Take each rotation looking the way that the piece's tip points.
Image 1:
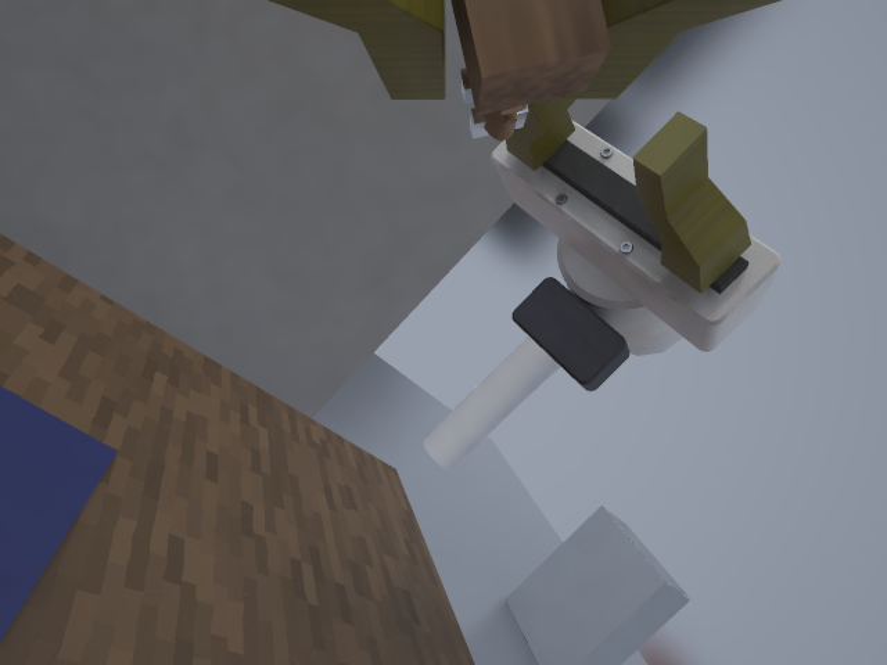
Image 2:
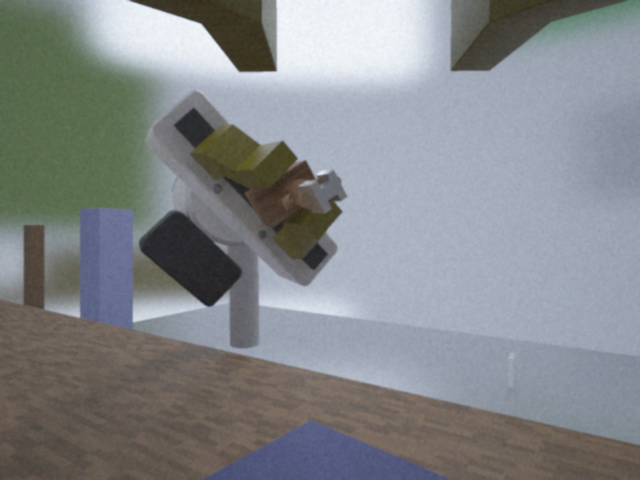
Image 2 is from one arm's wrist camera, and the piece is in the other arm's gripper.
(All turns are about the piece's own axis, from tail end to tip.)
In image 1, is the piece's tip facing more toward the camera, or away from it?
Away
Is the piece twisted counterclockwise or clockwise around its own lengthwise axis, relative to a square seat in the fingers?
Counterclockwise
